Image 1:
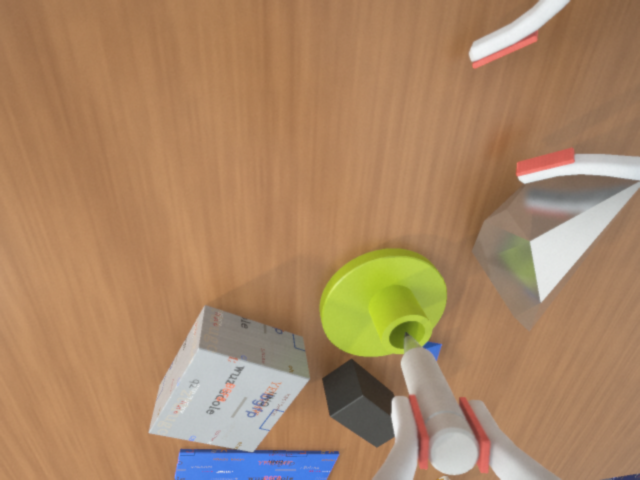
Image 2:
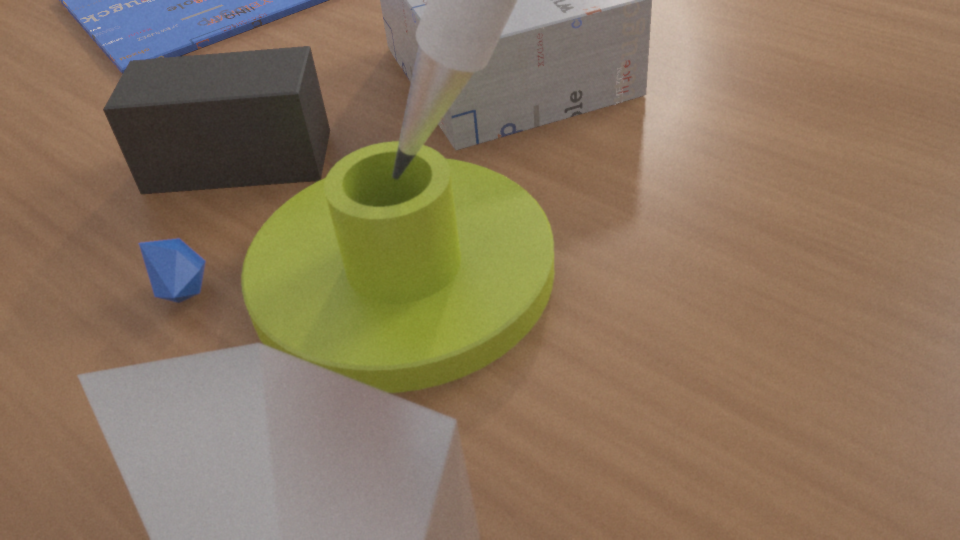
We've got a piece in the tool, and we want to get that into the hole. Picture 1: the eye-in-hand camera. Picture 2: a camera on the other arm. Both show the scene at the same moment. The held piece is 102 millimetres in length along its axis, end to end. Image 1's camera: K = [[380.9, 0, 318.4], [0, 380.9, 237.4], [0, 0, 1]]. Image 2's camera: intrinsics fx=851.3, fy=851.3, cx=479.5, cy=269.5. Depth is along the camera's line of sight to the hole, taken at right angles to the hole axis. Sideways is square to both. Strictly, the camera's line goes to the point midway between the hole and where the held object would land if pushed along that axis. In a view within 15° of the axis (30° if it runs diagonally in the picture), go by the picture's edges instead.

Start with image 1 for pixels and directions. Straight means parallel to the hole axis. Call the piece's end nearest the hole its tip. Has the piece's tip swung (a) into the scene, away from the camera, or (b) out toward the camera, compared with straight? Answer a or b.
a

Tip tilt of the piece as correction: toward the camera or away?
As correction, the tip should be tilted 27° toward the camera.

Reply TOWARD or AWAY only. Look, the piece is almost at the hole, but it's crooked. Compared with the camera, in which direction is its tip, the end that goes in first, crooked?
AWAY

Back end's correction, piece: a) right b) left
a

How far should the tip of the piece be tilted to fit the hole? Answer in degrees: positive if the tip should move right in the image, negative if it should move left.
-2°

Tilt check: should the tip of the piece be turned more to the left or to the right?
left

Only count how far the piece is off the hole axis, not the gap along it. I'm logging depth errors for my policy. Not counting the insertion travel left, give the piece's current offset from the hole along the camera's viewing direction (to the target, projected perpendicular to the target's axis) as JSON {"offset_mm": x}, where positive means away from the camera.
{"offset_mm": -2}

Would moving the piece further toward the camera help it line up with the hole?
No

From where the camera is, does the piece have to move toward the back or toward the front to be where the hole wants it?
back
